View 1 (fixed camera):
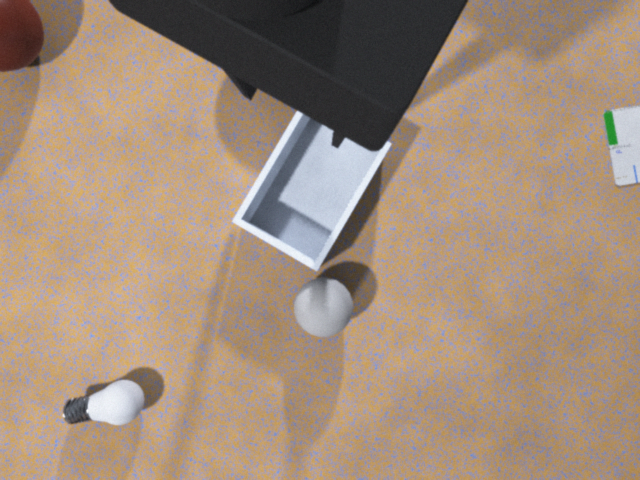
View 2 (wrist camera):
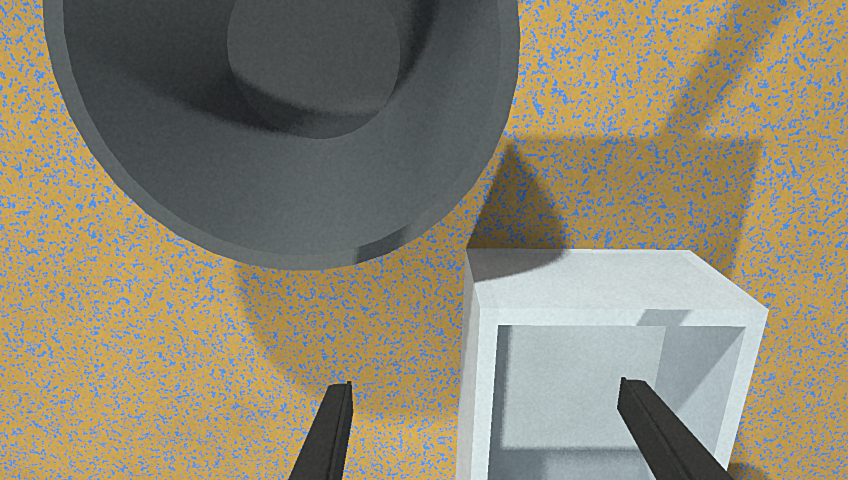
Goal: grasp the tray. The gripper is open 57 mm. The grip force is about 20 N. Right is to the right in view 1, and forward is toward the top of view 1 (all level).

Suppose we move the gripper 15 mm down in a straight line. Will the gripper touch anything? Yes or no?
No
